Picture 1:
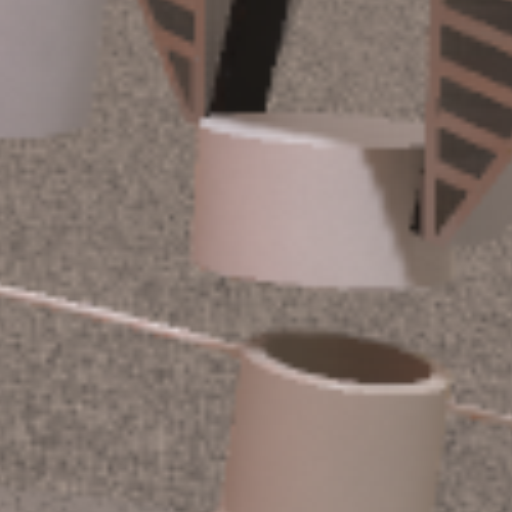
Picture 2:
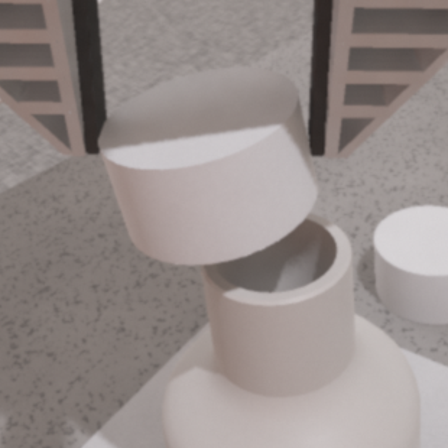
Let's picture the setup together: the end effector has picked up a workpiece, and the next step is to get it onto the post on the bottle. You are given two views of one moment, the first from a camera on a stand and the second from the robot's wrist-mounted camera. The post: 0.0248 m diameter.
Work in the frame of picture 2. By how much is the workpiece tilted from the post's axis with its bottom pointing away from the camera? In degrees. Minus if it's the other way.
-1
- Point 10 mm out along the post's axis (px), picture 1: x=359, y=277
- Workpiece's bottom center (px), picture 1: x=322, y=269
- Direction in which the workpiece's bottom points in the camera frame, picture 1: [-0.04, 1.00, 0.06]
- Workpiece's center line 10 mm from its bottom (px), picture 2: x=208, y=150
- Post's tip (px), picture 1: x=347, y=359
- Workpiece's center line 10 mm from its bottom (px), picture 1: x=326, y=186
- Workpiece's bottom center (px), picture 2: x=222, y=203
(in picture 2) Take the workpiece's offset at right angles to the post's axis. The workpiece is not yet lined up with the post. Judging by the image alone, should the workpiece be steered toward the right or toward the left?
Toward the right
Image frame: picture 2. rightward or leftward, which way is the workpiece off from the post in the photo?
leftward
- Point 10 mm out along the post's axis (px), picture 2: x=270, y=200
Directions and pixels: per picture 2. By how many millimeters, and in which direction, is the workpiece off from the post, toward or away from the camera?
2.8 mm away from the camera
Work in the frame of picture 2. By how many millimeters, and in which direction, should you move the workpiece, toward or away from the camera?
2.8 mm toward the camera
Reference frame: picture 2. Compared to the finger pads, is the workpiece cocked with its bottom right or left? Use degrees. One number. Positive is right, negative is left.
+13
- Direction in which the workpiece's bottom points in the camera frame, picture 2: [0.21, 0.88, 0.42]
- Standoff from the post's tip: 8.7 mm
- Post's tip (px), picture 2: x=275, y=251
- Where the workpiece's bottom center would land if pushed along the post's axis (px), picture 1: x=312, y=339
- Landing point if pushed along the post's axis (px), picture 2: x=228, y=246
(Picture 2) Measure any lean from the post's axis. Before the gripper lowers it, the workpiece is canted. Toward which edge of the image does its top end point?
Left
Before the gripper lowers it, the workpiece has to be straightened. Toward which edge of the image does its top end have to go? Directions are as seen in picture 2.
Right
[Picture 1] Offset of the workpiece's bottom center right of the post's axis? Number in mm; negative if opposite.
-4.4
